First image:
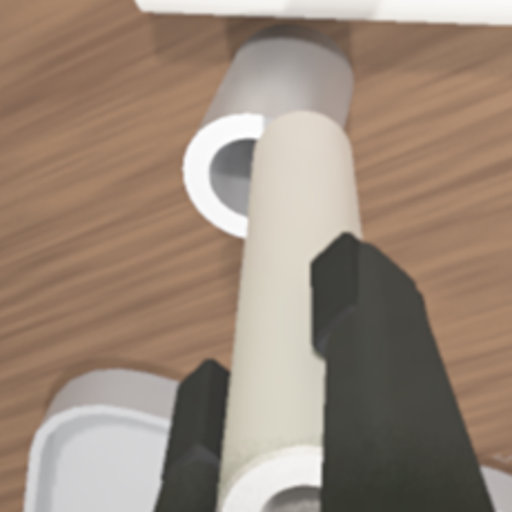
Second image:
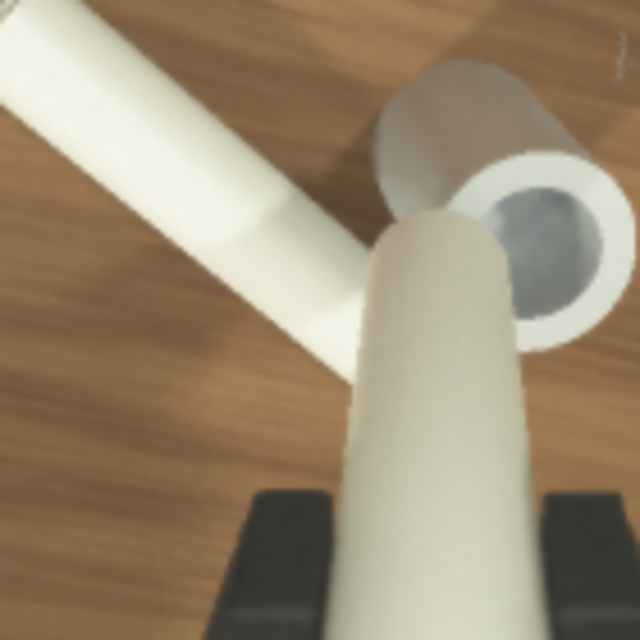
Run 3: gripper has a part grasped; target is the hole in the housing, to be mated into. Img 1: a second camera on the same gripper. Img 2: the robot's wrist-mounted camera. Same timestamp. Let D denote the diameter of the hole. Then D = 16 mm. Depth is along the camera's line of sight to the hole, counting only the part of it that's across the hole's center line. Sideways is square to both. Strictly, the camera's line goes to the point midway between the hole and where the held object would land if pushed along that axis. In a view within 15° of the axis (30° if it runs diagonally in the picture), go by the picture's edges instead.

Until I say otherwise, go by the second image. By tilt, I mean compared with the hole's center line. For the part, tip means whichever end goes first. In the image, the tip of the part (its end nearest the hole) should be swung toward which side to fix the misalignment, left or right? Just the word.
left
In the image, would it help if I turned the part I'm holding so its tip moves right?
No
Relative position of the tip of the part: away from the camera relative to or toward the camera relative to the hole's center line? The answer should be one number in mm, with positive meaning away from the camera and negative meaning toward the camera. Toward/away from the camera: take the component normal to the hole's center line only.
-6.8
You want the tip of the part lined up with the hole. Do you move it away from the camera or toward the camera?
Away
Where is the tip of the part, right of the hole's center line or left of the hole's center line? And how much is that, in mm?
Left, 10.2 mm
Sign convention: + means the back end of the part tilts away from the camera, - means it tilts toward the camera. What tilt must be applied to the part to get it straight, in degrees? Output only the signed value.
+7
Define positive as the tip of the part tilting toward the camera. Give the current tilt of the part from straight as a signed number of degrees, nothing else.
-7
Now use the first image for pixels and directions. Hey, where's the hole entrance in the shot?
(254, 179)
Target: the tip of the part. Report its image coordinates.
(302, 157)
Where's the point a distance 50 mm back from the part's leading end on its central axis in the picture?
(304, 328)
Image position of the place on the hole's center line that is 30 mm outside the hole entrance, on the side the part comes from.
(212, 289)
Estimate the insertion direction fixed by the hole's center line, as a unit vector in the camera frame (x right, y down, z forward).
[0.15, -0.52, 0.84]
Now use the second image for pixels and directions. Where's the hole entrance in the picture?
(534, 254)
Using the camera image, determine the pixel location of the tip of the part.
(438, 276)
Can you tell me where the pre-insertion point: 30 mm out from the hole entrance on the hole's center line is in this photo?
(617, 374)
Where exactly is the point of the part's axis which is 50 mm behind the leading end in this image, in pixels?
(437, 520)
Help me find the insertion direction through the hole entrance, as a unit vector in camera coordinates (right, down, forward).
[-0.22, -0.42, 0.88]
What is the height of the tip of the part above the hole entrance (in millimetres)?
5.8 mm
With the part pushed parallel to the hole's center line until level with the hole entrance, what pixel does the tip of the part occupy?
(427, 255)
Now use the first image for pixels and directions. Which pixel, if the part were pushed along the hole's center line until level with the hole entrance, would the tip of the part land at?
(308, 139)
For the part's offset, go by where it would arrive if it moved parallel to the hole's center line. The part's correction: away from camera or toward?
Away from the camera.
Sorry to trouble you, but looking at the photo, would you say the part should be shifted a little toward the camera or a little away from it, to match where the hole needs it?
away
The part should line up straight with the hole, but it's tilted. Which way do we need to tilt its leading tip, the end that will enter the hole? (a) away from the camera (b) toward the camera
b
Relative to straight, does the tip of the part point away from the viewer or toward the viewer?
away
